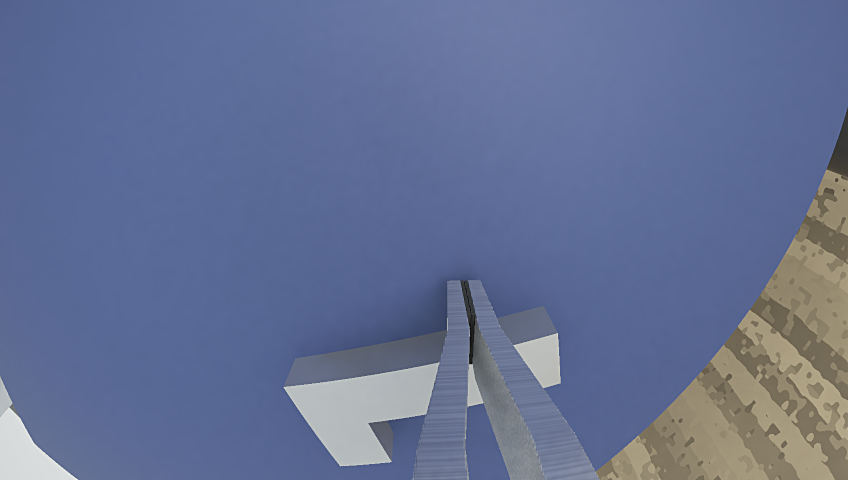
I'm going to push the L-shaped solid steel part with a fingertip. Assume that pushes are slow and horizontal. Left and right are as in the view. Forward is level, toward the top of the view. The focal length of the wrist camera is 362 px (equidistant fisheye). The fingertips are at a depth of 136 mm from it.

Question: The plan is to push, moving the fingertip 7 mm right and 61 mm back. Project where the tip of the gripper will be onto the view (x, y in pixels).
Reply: (470, 409)

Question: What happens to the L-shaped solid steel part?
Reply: It slides, and turns clockwise by about 45° (seen from above).
